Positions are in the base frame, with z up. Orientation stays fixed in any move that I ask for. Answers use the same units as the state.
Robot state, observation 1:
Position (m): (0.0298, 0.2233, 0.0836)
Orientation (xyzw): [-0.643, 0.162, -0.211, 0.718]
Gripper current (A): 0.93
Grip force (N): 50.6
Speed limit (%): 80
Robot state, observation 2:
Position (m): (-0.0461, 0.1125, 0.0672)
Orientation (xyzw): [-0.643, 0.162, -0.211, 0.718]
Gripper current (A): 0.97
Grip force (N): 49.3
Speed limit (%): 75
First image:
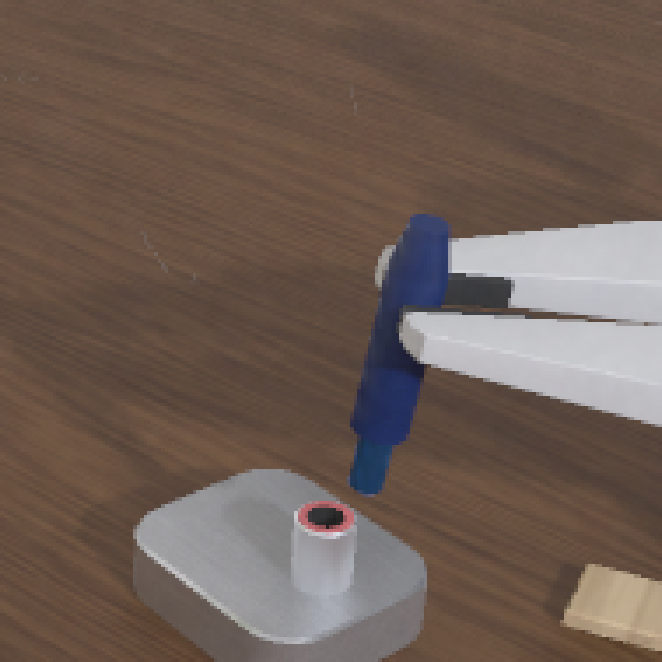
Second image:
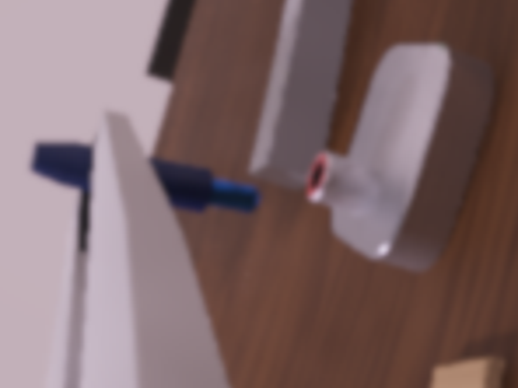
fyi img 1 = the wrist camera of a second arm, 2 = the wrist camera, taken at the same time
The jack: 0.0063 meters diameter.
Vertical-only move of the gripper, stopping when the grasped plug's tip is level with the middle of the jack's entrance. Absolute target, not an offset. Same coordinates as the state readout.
(-0.0461, 0.1125, 0.0568)
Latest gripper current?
0.97 A
